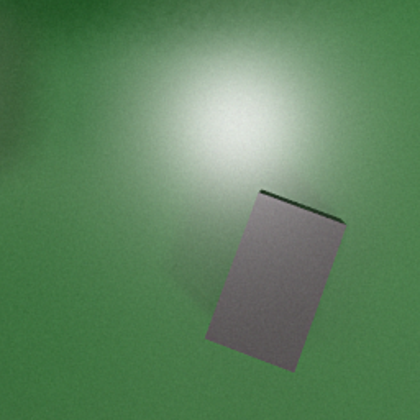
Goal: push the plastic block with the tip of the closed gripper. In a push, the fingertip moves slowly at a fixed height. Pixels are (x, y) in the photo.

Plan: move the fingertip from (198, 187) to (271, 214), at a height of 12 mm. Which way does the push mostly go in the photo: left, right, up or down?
right

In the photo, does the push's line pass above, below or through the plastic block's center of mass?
Above it

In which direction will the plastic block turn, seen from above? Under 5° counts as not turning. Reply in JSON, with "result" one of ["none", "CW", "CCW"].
{"result": "CW"}
